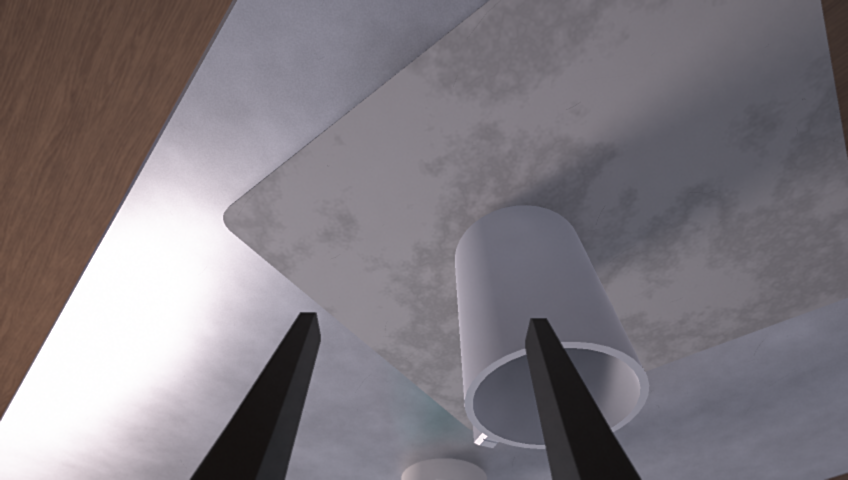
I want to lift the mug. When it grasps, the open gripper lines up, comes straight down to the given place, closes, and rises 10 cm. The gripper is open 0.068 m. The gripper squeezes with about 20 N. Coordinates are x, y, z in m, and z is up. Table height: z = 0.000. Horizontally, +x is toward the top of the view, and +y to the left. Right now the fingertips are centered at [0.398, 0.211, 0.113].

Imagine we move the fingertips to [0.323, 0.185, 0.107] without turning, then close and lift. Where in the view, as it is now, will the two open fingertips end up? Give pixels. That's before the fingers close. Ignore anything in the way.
[405, 433] and [560, 438]

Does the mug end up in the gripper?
No

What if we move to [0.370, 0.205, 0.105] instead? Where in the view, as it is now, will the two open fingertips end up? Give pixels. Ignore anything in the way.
[350, 359] and [528, 364]

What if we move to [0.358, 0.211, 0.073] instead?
[351, 319] and [498, 323]

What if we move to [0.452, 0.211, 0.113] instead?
[286, 172] and [559, 179]

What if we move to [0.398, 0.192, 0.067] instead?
[389, 243] and [553, 247]
